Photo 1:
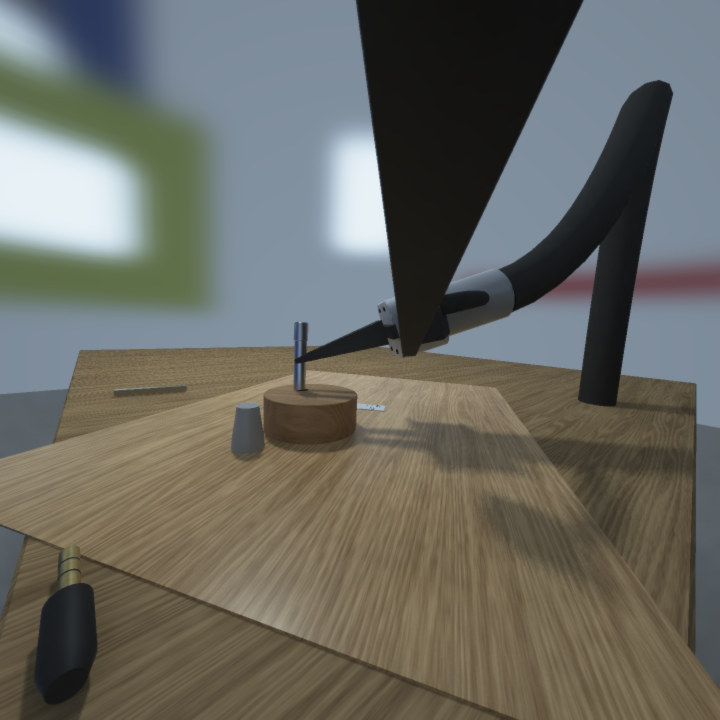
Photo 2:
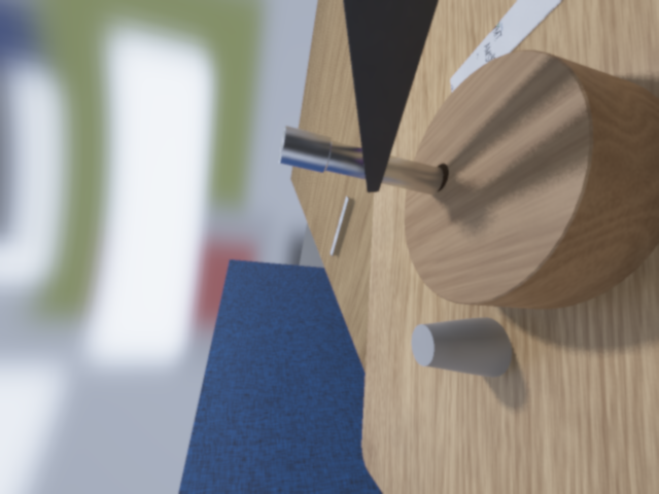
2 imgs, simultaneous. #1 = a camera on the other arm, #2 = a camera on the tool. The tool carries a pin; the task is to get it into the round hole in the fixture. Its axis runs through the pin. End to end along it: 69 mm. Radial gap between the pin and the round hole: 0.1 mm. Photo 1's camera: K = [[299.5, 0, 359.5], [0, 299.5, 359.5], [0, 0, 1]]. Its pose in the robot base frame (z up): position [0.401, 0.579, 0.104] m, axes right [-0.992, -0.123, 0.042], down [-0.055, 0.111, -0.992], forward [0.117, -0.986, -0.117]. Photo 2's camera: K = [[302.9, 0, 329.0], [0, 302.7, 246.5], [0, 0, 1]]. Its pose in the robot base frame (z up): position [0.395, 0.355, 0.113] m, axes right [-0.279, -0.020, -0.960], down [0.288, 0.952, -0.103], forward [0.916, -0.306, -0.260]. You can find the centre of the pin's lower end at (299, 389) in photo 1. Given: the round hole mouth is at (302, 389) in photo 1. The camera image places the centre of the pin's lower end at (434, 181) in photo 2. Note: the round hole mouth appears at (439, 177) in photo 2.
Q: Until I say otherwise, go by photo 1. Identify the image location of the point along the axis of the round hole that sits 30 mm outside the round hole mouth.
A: (302, 360)
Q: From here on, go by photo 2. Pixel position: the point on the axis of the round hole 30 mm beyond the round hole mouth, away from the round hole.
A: (376, 165)
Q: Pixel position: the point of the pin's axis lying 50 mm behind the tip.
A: (327, 155)
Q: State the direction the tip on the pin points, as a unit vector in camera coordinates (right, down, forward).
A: [0.96, 0.16, 0.23]
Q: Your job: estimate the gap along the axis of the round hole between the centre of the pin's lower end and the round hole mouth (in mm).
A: 0.5 mm
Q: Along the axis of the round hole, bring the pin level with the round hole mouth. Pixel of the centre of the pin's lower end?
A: (435, 181)
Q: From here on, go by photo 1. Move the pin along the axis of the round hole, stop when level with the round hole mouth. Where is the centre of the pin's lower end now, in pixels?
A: (299, 389)
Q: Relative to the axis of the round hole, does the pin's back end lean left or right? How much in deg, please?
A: Right, 1 deg
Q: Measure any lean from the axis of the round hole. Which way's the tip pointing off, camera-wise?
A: Toward the camera.
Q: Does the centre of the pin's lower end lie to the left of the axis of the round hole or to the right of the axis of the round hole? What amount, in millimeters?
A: Left, 2.9 mm
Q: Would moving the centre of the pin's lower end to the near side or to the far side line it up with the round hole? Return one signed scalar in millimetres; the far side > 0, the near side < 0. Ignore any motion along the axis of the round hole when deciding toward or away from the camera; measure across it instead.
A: -0.7
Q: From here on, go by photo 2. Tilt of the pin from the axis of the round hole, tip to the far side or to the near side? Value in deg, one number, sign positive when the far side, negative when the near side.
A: -2
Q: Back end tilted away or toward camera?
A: away
